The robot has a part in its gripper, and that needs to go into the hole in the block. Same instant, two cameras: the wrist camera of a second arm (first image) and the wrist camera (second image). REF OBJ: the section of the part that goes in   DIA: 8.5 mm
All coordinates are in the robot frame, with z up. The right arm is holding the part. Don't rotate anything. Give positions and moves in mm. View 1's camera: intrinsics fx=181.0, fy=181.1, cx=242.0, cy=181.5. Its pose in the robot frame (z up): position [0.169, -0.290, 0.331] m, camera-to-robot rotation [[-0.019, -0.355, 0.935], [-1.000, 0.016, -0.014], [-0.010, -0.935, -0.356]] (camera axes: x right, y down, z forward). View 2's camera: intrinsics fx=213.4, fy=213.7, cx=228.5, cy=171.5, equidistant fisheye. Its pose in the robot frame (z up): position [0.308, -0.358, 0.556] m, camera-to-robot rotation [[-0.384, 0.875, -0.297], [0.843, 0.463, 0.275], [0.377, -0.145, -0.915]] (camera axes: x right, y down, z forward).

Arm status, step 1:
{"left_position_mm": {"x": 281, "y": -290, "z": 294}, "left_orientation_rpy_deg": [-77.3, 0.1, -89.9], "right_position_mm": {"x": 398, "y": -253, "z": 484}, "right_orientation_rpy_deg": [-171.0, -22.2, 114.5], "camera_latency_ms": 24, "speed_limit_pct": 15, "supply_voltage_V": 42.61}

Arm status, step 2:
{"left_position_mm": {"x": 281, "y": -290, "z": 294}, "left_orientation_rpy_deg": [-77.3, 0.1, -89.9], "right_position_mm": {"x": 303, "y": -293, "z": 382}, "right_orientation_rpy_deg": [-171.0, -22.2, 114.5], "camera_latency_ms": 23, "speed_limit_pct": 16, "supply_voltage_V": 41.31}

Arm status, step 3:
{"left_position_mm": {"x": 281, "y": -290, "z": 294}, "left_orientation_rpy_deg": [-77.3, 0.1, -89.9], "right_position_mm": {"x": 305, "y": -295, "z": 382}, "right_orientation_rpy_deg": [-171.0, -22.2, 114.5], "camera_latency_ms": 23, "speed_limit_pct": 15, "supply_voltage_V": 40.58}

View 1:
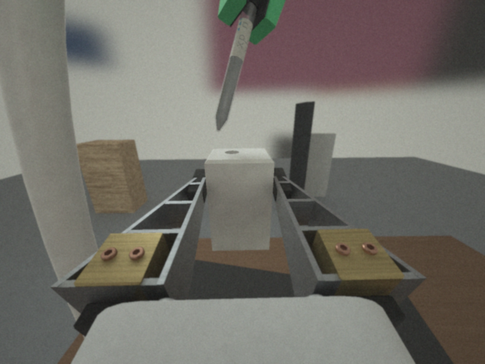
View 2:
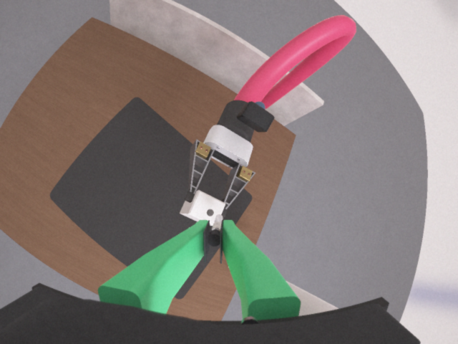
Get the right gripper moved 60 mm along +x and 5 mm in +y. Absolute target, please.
{"x": 365, "y": -290, "z": 382}
